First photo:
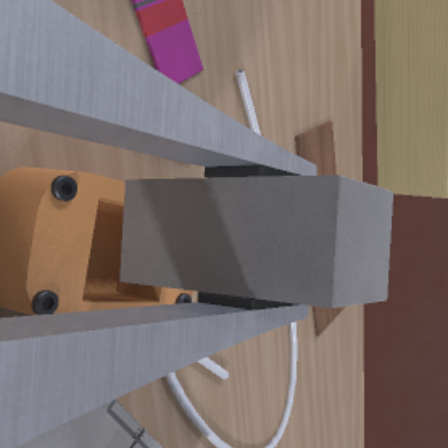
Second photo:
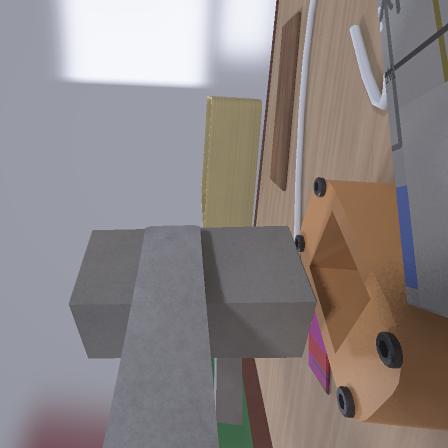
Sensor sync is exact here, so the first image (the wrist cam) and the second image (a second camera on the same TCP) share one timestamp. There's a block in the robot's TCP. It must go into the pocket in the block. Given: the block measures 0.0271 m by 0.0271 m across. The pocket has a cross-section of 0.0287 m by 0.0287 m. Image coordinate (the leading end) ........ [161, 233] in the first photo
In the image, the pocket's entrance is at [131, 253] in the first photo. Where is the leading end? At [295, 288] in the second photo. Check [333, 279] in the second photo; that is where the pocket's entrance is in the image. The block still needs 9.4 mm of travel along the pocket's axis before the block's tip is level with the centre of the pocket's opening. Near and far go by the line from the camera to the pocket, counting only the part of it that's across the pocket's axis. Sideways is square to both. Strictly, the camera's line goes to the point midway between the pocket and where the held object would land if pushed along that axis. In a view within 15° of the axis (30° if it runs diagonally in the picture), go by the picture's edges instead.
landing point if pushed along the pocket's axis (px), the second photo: [326, 291]
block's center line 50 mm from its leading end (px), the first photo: [307, 240]
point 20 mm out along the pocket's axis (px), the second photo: [265, 274]
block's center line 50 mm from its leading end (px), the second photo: [137, 290]

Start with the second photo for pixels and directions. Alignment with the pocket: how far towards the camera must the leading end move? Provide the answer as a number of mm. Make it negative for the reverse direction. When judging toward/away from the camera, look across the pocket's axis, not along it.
6.4

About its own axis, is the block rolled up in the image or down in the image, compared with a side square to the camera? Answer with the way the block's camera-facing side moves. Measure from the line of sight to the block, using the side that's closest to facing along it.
up
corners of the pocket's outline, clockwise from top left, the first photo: [99, 196], [173, 212], [159, 301], [81, 301]

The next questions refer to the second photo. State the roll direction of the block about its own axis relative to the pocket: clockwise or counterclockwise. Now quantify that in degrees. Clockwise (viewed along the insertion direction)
counterclockwise, 4°

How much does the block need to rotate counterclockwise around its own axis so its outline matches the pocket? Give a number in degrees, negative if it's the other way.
-4

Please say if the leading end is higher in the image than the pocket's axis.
no

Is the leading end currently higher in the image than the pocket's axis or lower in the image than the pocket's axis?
lower
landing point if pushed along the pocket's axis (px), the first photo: [137, 229]
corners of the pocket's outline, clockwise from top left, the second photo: [332, 210], [370, 299], [335, 354], [309, 266]

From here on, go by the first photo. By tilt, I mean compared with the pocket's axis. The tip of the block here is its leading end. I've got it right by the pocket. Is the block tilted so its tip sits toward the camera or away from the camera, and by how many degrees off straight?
Tip away from the camera, 4°

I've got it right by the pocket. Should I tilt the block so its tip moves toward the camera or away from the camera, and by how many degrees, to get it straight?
Tip toward the camera, 4°
